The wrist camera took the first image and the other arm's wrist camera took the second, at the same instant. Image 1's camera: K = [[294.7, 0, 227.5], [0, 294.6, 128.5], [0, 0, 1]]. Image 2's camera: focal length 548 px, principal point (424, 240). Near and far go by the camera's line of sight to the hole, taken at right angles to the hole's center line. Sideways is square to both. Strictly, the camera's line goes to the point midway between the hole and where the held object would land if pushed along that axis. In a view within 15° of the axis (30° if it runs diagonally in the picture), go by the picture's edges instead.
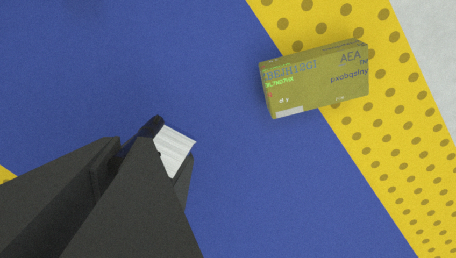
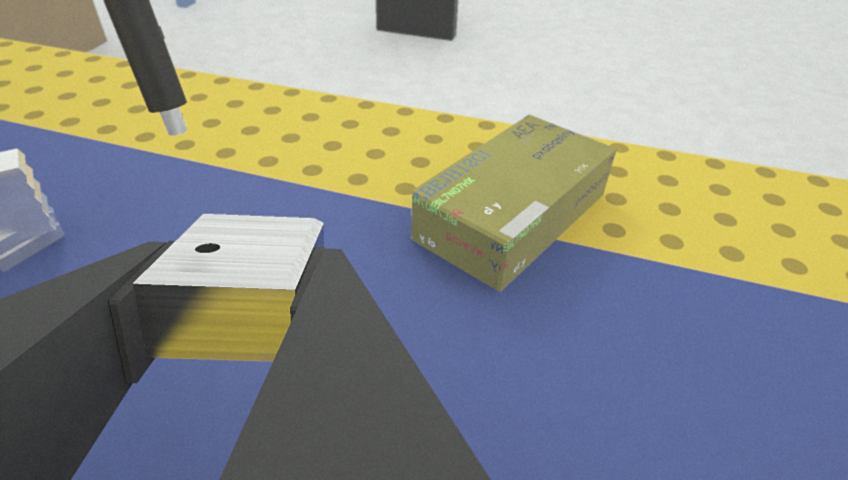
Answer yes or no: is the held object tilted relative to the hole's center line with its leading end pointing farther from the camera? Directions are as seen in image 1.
Yes

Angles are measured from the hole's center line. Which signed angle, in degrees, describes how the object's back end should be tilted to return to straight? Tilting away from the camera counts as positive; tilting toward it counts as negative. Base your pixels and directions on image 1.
+2°

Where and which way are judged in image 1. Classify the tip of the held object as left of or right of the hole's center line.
Right

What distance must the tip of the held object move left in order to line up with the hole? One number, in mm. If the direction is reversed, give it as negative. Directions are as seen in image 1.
+4

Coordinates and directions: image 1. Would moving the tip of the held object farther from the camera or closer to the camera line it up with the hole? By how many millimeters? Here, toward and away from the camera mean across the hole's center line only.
Farther, 25 mm

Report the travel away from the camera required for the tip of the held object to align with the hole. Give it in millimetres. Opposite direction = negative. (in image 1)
+25

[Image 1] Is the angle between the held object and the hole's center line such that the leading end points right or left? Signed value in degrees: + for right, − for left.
+13
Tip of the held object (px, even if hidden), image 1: (159, 120)
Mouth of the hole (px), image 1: (157, 154)
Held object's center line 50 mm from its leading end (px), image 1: (134, 147)
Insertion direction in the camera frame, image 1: [-0.26, -0.25, 0.93]
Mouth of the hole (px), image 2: (207, 248)
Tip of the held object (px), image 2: (178, 132)
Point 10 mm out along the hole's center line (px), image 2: (201, 195)
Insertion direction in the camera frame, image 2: [-0.05, 0.92, 0.40]
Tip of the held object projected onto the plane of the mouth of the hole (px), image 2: (187, 203)
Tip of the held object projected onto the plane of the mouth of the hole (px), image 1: (158, 114)

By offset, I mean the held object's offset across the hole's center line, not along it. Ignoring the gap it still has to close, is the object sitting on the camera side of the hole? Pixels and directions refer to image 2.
No
